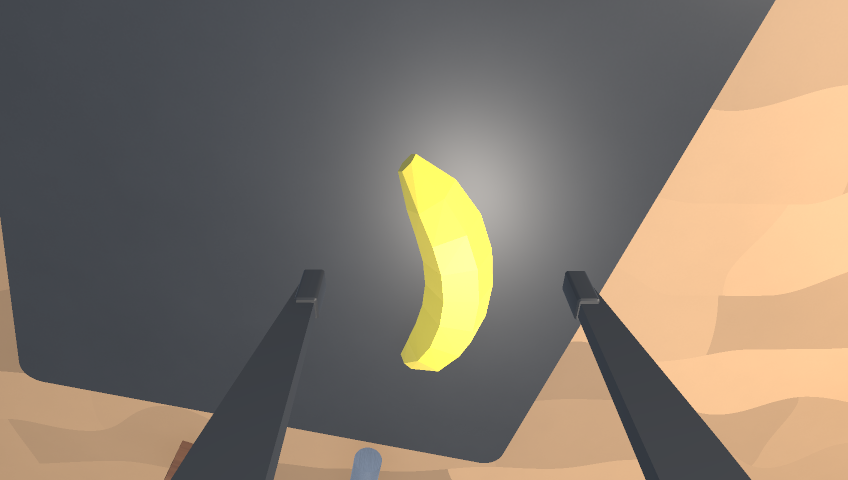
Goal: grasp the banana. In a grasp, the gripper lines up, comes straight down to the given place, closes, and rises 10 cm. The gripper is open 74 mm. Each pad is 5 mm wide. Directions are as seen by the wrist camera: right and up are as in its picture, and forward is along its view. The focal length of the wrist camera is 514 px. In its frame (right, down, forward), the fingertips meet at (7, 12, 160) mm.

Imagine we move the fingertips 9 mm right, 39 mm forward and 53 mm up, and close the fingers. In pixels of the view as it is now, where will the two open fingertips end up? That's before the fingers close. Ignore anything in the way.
(367, 134) and (557, 136)

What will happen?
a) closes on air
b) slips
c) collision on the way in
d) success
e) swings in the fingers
a
